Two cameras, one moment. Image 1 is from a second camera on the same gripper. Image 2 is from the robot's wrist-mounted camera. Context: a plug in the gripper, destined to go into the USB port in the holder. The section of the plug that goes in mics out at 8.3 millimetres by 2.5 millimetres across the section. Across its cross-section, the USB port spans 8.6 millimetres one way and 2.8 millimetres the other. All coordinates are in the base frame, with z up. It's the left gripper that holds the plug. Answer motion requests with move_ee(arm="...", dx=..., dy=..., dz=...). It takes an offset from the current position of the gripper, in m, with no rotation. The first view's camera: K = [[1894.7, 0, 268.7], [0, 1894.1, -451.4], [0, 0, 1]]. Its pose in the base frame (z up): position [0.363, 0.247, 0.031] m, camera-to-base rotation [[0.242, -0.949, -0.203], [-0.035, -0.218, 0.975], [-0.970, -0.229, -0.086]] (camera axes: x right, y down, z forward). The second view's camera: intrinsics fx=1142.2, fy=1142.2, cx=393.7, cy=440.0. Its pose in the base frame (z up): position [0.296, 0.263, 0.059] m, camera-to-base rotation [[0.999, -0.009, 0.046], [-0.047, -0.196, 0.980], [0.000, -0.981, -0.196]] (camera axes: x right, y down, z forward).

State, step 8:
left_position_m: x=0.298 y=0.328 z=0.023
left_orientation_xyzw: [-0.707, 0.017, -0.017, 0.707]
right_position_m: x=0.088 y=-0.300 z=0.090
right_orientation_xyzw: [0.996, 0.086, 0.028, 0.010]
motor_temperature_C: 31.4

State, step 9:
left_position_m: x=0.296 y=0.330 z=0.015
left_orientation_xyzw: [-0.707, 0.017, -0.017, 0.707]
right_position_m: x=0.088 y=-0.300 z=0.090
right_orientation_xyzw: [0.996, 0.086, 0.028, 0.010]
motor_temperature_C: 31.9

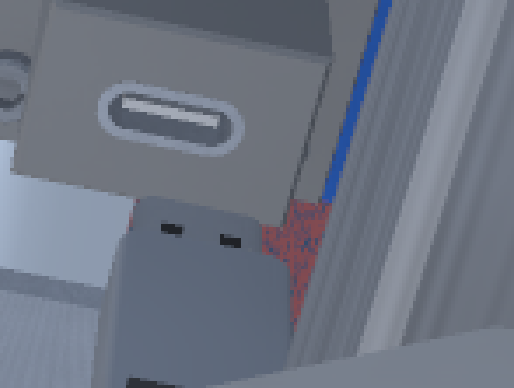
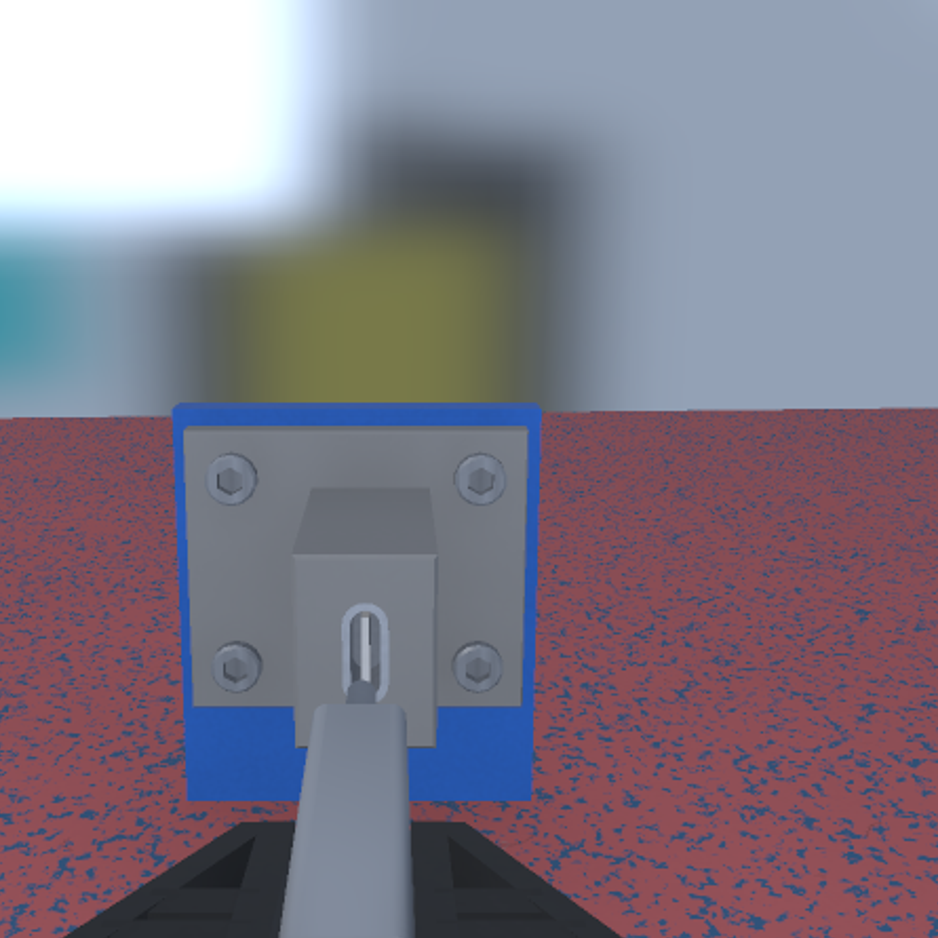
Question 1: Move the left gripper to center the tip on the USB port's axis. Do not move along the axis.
move_ee(arm="left", dx=0.000, dy=0.000, dz=0.002)

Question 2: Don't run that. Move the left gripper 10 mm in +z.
move_ee(arm="left", dx=0.000, dy=0.000, dz=0.010)
